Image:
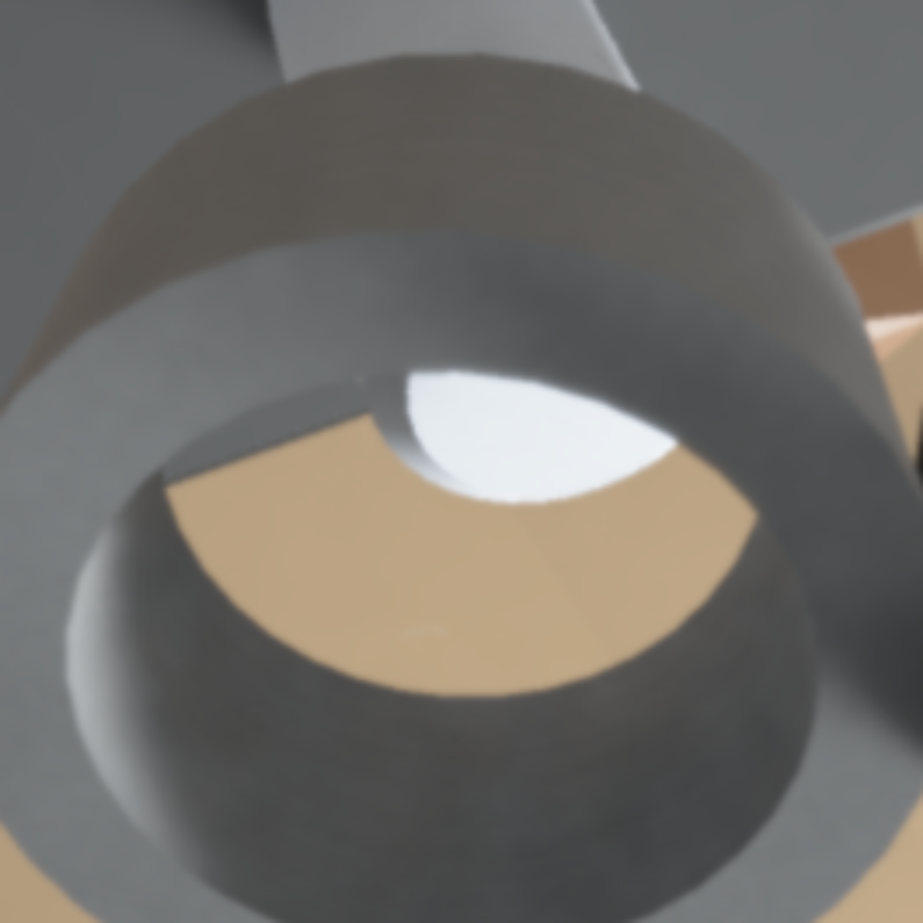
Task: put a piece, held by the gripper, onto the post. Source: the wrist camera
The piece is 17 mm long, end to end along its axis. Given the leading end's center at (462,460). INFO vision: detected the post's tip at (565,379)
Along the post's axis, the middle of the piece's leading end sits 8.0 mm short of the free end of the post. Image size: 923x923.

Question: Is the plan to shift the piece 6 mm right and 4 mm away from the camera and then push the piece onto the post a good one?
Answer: Not yet. Swing the piece's back end 10 degrees right and 13 degrees away from the camera, pivoting on its leading end. Then make that move, and push it straight on.
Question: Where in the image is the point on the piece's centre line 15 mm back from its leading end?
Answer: (446,665)
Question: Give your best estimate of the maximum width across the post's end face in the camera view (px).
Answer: 318 px
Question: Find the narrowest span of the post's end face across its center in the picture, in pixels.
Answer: 239 px
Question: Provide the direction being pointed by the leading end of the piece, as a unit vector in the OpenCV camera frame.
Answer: [0.02, -0.57, 0.82]
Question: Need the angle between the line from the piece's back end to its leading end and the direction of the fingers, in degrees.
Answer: 7 degrees
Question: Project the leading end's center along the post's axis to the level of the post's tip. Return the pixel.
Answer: (430,354)
